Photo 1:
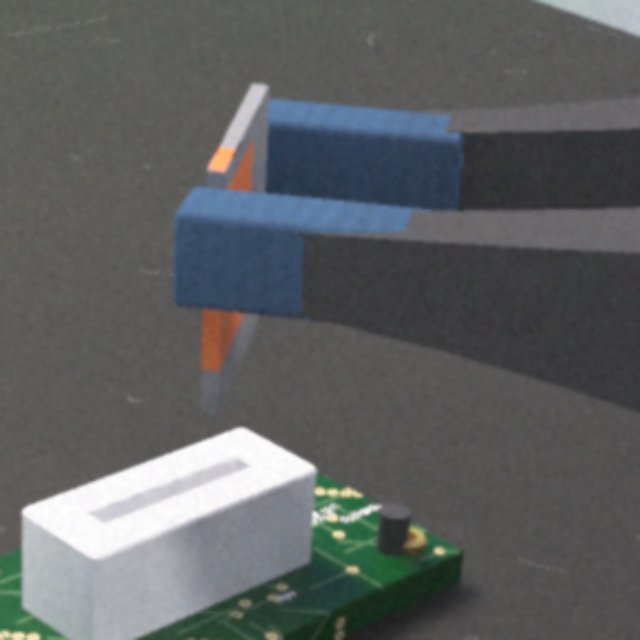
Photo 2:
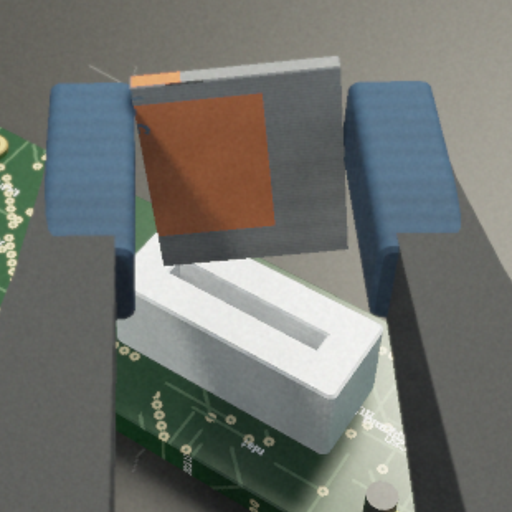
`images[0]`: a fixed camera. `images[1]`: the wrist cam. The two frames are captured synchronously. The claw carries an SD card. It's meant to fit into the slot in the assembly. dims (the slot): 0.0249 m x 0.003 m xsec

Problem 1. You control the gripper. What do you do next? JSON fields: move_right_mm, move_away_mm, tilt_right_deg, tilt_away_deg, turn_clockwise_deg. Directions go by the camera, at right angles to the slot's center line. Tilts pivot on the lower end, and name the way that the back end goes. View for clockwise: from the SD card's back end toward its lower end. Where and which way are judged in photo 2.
{"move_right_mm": -0.8, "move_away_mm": 6.4, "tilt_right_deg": 6, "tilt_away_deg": 1, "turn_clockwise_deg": 36}
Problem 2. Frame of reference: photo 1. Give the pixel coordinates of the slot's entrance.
(174, 487)
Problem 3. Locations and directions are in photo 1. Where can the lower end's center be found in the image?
(231, 363)
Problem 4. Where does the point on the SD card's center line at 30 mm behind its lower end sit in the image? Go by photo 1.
(239, 141)
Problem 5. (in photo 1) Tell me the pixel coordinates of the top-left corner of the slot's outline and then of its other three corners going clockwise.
(89, 512), (239, 455), (254, 464), (104, 522)
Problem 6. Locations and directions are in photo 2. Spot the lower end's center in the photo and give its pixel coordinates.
(254, 252)
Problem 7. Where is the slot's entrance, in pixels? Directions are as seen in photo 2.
(246, 302)
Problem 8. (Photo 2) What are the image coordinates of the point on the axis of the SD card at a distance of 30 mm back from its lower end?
(235, 84)
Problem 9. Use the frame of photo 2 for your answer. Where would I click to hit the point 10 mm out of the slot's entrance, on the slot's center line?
(248, 256)
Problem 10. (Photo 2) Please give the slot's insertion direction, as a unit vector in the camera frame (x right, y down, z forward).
[0.01, 0.73, 0.68]
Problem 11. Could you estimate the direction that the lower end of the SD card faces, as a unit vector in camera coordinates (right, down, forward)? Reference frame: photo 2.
[0.12, 0.72, 0.68]
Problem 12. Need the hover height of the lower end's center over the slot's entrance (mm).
18.2 mm
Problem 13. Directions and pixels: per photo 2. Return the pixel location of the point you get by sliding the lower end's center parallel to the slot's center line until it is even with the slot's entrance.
(250, 338)
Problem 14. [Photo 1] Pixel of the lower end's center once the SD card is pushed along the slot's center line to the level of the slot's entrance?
(224, 494)
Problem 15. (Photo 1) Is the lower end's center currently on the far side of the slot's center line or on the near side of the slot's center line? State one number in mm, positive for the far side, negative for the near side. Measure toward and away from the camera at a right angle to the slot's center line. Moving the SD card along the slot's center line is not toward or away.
-1.1
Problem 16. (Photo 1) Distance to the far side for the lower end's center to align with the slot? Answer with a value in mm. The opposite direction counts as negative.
1.1
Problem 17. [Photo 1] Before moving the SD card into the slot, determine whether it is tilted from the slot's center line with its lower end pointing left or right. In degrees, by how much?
right, 1°
